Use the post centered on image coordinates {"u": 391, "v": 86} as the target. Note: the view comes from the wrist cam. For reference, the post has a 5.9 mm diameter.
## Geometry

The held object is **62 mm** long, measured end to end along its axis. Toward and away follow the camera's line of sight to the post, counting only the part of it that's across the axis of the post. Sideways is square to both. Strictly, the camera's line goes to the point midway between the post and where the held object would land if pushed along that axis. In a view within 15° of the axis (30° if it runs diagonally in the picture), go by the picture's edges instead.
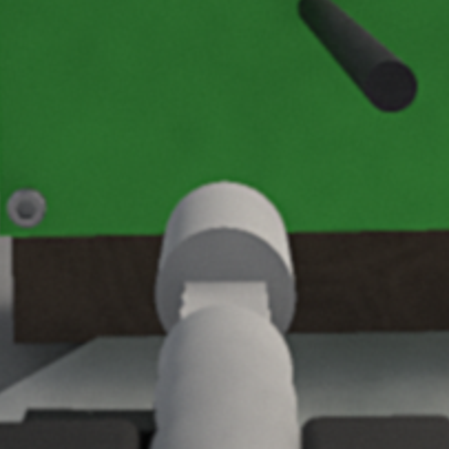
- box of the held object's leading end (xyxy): [165, 182, 285, 301]
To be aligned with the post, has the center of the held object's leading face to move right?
yes
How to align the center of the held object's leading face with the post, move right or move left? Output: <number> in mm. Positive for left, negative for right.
-23.9
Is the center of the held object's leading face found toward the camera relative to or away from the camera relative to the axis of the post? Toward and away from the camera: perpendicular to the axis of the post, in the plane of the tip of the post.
away
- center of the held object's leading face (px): [225, 242]
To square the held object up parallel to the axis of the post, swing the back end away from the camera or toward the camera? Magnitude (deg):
2° away
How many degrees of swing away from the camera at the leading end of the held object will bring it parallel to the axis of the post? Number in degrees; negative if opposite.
-2
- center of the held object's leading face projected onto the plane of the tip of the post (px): [224, 237]
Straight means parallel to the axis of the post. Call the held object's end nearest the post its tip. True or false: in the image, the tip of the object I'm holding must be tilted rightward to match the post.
False
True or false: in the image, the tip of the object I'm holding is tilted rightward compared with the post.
True
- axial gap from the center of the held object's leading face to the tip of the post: 1.5 mm
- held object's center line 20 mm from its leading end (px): [225, 310]
